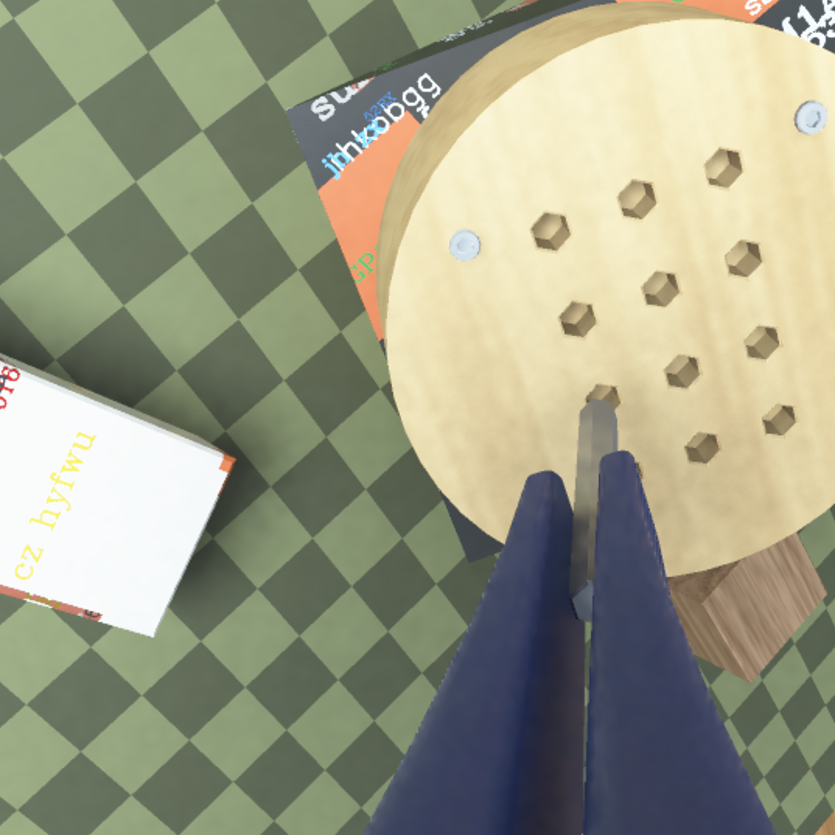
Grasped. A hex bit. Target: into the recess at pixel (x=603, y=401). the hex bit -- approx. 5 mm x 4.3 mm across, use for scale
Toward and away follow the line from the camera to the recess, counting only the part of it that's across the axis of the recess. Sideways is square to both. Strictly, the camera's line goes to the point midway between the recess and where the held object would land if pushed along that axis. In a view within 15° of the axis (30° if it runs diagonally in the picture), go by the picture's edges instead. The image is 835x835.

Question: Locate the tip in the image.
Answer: x=598, y=414
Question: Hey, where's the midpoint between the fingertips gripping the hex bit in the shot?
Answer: x=592, y=505
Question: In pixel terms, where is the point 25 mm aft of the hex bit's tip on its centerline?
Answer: x=596, y=497
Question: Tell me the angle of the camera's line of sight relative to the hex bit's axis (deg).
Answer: 21°
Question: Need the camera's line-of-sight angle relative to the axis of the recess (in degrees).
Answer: 26°
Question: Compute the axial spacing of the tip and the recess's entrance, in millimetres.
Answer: 15.3 mm
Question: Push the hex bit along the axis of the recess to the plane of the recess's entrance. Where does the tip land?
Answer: x=574, y=371
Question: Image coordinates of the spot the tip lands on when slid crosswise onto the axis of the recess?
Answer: x=629, y=446
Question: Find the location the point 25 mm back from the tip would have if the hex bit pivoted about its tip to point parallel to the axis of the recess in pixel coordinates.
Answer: x=649, y=505
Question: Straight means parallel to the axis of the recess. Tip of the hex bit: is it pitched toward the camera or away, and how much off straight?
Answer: Away, 9°
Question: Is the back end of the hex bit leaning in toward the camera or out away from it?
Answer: toward
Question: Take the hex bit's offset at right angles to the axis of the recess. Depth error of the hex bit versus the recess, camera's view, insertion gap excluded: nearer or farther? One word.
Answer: nearer
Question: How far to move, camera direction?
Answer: 6.4 mm away from the camera.
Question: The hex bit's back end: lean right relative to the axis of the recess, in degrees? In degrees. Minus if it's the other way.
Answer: -10
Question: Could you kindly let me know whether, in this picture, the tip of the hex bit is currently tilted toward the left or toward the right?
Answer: The tip is tilted toward the right.
